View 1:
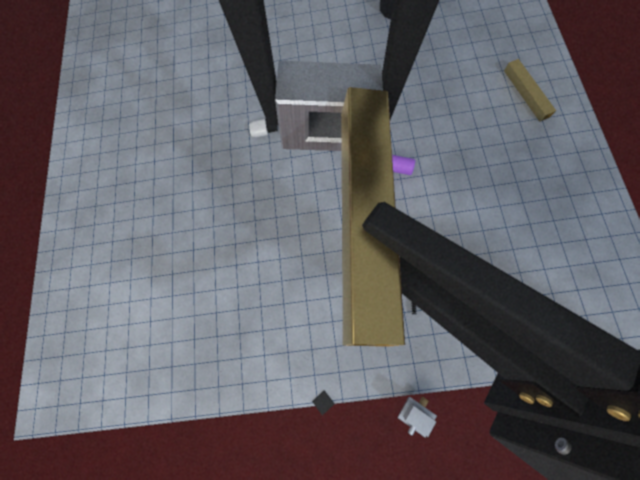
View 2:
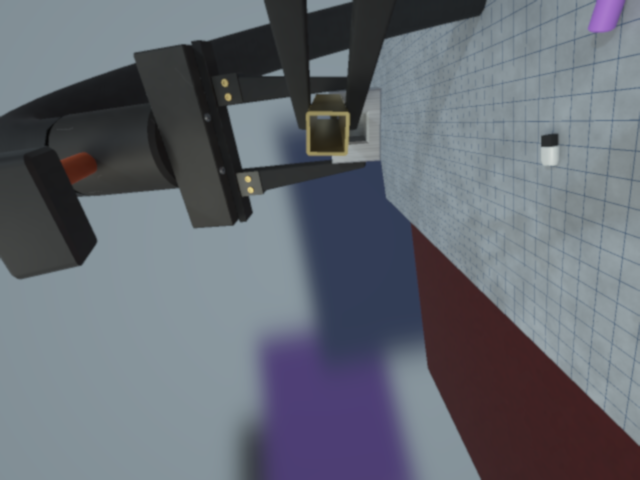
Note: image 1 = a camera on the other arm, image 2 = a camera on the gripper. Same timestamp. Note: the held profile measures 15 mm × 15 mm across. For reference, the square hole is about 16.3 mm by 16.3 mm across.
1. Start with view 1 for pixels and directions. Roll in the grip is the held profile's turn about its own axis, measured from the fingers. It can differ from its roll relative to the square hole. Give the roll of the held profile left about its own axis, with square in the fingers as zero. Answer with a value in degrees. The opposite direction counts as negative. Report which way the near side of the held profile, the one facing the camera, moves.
0
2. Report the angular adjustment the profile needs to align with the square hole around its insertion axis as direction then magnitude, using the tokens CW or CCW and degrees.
CCW 5
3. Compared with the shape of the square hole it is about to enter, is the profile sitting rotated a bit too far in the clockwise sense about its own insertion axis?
Yes
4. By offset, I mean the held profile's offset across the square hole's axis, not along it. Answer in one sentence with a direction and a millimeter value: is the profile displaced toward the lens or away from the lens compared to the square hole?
It is displaced 13.1 mm toward the lens.
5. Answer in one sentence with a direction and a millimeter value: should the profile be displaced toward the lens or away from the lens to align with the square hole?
It should be displaced 13.1 mm away from the lens.
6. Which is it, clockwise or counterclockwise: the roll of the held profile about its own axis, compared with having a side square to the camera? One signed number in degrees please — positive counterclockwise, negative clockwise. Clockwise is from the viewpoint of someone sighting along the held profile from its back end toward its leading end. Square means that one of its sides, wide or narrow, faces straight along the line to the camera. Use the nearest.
-15
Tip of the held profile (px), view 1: x=363, y=104
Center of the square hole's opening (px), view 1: x=327, y=128
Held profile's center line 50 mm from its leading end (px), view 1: x=367, y=224
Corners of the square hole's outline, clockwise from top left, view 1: x=308, y=113, x=348, y=115, x=344, y=140, x=308, y=139
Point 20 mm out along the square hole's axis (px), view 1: x=326, y=168
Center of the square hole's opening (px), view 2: x=353, y=128
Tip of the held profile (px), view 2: x=328, y=107
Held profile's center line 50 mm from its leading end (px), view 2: x=327, y=119
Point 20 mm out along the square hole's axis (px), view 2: x=355, y=134
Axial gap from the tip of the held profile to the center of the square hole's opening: 0.2 mm
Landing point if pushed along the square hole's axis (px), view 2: x=328, y=107
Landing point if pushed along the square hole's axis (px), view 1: x=363, y=103
